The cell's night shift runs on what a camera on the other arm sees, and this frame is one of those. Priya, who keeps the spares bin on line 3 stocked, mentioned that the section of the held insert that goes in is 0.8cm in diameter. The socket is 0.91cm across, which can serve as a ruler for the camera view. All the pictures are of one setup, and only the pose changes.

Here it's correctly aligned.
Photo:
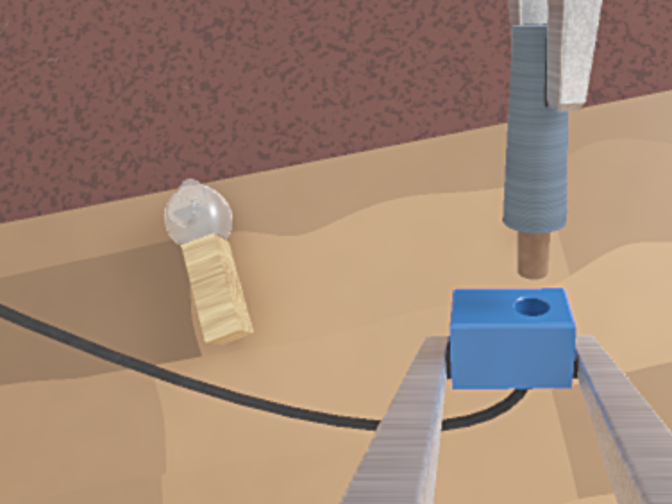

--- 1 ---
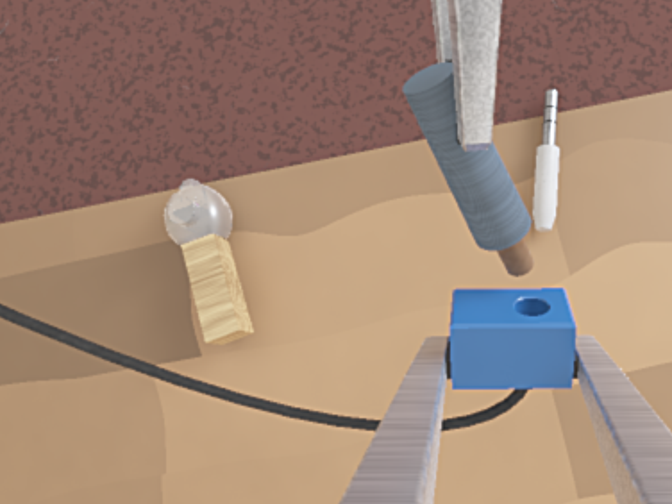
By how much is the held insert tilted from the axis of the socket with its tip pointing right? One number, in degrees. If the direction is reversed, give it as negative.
+20
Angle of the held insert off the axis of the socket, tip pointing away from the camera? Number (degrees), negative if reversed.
+18
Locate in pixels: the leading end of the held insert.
[520, 266]
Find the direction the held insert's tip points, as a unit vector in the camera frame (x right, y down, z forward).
[0.39, 0.70, 0.60]

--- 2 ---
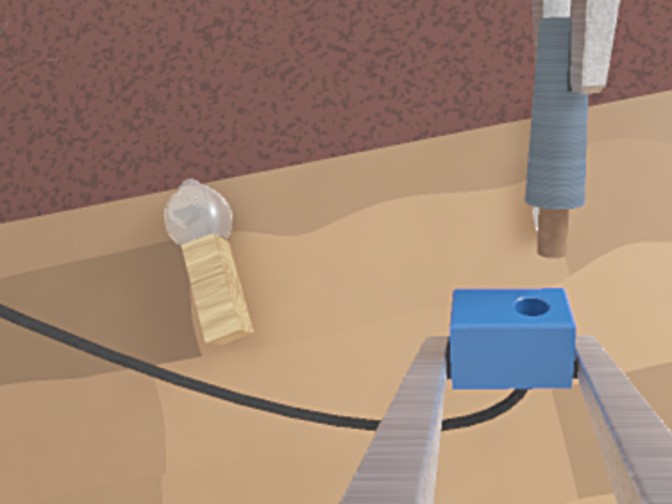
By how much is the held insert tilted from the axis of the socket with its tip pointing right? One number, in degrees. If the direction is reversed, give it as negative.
-1
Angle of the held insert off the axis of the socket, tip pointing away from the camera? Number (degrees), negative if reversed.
-7
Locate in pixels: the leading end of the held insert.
[551, 253]
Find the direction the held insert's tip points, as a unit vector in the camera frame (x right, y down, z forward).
[-0.01, 0.95, 0.31]

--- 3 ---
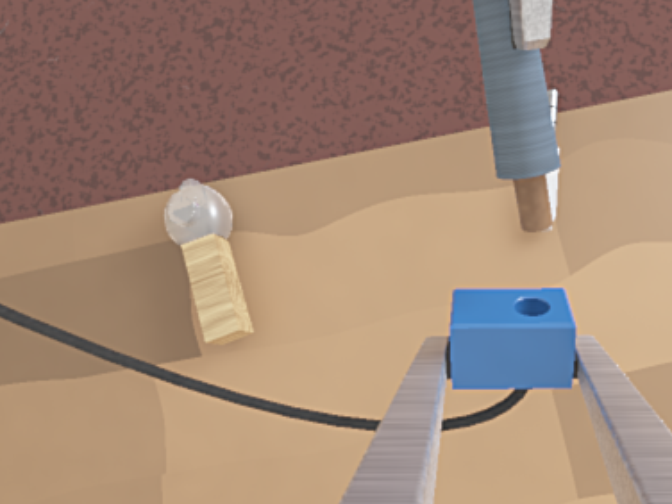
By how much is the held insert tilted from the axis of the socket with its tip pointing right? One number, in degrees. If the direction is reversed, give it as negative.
+10
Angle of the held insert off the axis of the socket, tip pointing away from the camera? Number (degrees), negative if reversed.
-5
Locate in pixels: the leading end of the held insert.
[537, 226]
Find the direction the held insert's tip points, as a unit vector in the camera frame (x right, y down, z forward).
[0.19, 0.93, 0.31]

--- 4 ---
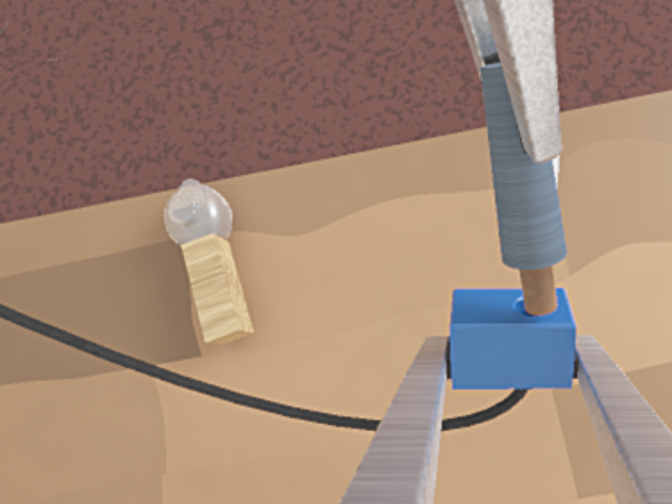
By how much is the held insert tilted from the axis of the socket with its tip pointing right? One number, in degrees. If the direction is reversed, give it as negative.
+9
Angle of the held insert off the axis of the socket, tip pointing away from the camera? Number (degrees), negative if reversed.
-2
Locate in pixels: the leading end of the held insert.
[541, 307]
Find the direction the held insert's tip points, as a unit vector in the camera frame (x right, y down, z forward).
[0.17, 0.92, 0.36]

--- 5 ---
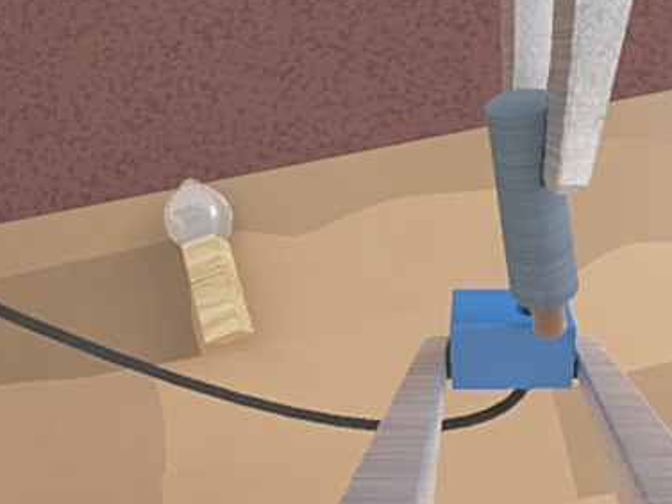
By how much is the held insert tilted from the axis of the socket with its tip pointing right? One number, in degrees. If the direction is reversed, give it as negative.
+7
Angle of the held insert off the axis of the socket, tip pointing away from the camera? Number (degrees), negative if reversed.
+15
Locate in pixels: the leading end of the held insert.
[549, 326]
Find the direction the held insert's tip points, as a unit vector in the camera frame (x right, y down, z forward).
[0.19, 0.77, 0.61]

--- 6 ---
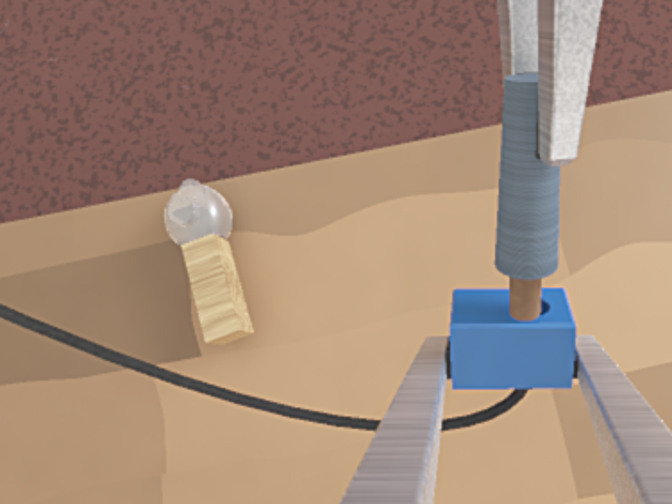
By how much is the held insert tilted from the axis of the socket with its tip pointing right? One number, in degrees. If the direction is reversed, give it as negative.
0
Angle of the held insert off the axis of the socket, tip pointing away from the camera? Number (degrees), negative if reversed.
+1
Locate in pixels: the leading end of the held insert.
[524, 312]
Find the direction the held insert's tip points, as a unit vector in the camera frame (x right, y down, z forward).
[0.02, 0.90, 0.43]

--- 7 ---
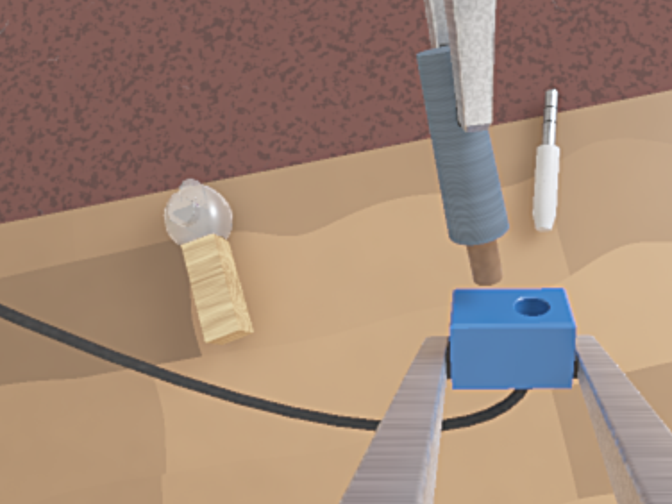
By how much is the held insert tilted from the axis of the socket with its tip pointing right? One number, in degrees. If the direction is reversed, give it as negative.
+9
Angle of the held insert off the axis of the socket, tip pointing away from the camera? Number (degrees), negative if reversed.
+3
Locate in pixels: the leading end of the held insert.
[488, 278]
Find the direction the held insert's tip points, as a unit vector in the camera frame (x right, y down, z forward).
[0.18, 0.88, 0.44]
